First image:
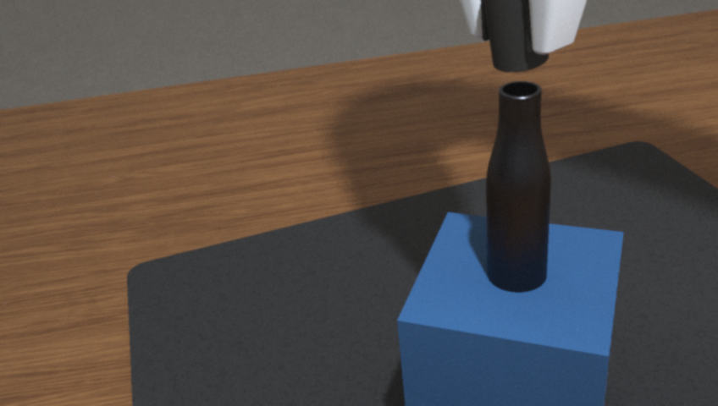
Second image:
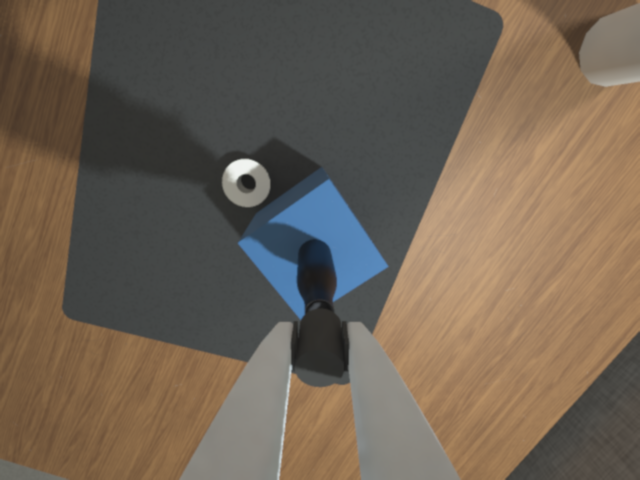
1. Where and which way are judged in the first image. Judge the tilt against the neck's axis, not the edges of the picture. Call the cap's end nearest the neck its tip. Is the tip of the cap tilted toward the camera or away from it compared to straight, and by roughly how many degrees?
Away from the camera, 2.2°

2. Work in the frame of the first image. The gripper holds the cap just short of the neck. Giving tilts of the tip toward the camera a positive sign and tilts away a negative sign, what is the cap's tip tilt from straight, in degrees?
-2.2°

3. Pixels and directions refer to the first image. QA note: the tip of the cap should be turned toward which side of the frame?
Left
